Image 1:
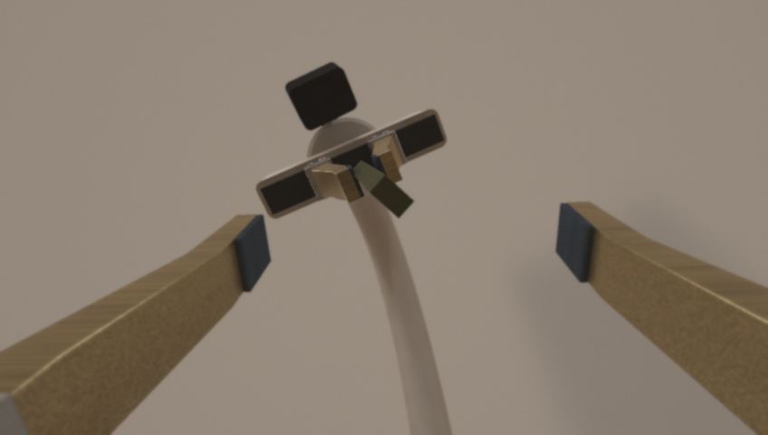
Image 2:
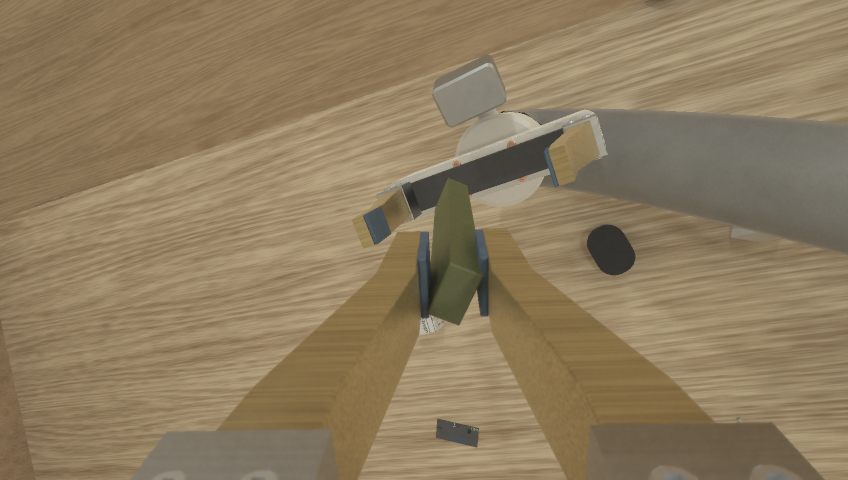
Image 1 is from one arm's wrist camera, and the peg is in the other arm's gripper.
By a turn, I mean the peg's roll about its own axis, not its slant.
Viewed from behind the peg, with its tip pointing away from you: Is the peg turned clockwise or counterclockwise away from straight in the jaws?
Clockwise
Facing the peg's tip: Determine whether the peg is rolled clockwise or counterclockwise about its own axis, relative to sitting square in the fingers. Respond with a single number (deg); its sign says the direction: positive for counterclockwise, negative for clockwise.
25
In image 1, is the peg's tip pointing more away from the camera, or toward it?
Toward
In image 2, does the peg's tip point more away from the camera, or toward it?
Away
